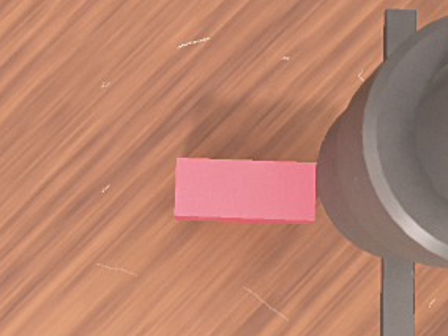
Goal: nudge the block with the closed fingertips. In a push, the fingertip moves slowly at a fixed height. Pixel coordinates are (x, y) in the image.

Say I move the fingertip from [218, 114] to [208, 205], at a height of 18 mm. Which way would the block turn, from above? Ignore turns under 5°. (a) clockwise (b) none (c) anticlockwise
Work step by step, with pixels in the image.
In the image, it goes mostly down.
The center of mass is at [242, 192].
The push's line passes left of the center of mass.
Pushing down, left of the center of mass, turns it counterclockwise.
Answer: c
